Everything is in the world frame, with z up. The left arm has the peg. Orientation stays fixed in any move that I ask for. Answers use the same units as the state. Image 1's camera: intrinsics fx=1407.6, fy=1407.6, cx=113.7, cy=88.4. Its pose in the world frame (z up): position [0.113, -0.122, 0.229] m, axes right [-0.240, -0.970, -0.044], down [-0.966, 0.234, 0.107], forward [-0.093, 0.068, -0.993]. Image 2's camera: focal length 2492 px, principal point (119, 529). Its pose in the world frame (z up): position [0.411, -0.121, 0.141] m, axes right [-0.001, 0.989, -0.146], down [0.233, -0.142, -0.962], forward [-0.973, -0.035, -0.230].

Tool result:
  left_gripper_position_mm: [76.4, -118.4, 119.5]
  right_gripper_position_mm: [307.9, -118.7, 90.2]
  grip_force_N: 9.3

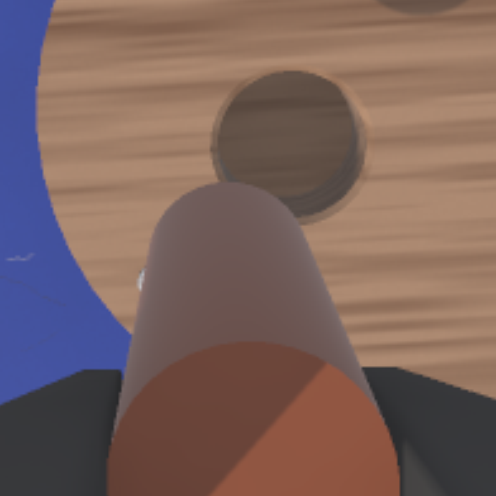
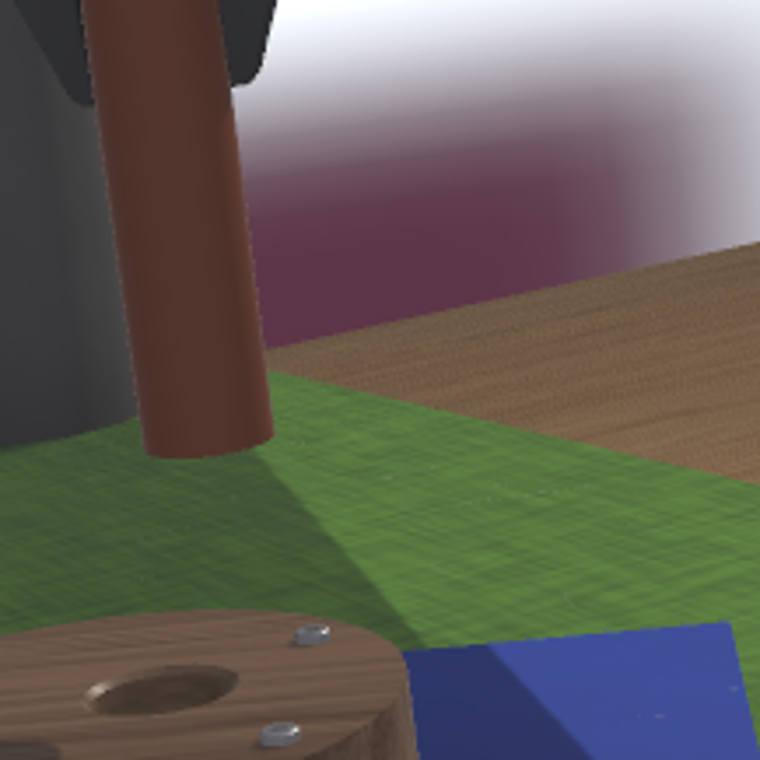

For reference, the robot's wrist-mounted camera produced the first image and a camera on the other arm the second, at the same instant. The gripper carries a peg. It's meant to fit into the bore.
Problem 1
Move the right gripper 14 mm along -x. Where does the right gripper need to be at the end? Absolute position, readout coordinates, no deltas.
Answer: [293.9, -118.7, 90.2]

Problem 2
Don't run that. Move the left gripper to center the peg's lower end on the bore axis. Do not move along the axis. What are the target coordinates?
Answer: [82.3, -129.9, 119.5]
